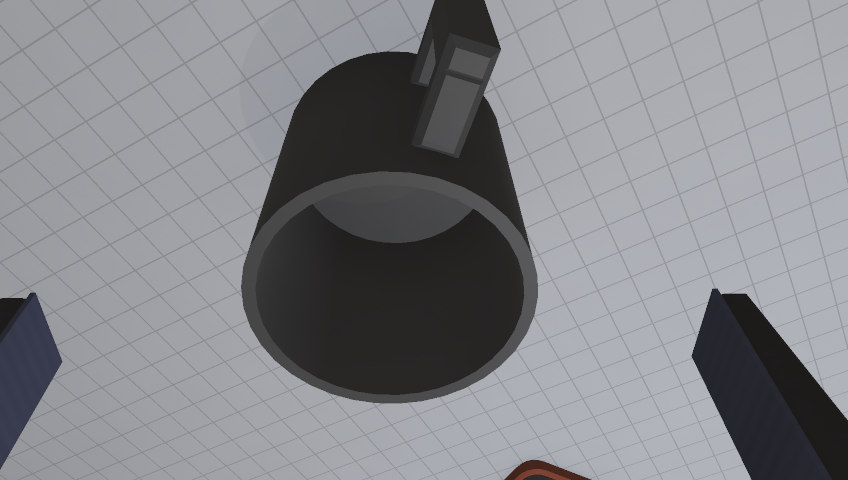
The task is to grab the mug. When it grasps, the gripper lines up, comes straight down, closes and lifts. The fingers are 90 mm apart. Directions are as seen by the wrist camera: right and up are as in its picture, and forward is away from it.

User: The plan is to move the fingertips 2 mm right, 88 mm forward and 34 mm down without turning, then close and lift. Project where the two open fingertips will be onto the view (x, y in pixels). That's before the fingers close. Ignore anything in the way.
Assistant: (238, 414) and (578, 410)

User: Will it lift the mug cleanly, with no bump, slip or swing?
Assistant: No.

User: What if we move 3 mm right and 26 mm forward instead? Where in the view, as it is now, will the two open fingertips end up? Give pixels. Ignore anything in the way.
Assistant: (146, 308) and (656, 305)

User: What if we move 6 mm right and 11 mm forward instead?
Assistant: (126, 318) and (708, 314)
